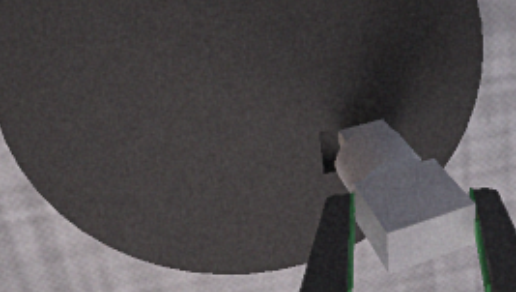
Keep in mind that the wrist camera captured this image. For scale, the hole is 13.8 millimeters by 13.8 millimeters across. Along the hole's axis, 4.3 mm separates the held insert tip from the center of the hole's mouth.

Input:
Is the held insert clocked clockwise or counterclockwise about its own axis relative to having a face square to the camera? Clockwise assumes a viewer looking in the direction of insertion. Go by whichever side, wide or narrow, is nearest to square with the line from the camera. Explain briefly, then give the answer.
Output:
Across its tip, its midline runs from [340, 150] to [382, 138]
Square to the camera, that would run from [343, 158] to [379, 130]
So it's rolled about 28° clockwise
Final answer: Clockwise
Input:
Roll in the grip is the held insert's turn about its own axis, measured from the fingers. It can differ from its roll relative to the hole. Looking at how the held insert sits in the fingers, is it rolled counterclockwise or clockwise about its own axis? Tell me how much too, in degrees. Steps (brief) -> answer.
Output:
Across its tip, its midline runs from [340, 150] to [382, 138]
Square in the fingers, that would run from [340, 150] to [382, 139]
So it's rolled about 1° counterclockwise
Final answer: 1 deg counterclockwise
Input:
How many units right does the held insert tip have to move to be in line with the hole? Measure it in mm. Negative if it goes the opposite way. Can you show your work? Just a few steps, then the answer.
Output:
Tip at [361, 144], hole at [345, 149]
Gap along the axis ≈ 4.3 mm
Pushed straight in, it lands at [359, 136]
Its miss has a component of 16.5 px right
Scale that way ≈ 3.47 px/mm
Offset = 16.5 / 3.47 = 4.8 mm
Final answer: -4.8
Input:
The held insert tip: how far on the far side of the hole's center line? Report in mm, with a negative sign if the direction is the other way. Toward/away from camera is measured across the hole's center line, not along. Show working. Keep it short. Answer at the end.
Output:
Tip at [361, 144], hole at [345, 149]
Gap along the axis ≈ 4.3 mm
Pushed straight in, it lands at [359, 136]
Its miss has a component of 8.5 px to the near side
Scale that way ≈ 2.95 px/mm
Offset = 8.5 / 2.95 = 2.9 mm
Final answer: -2.9
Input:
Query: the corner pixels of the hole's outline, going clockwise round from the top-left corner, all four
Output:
[320, 132], [367, 125], [370, 166], [323, 173]
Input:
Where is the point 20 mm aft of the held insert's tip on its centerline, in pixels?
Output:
[390, 182]
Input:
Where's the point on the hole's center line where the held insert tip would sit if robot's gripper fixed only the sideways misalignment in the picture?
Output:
[348, 157]
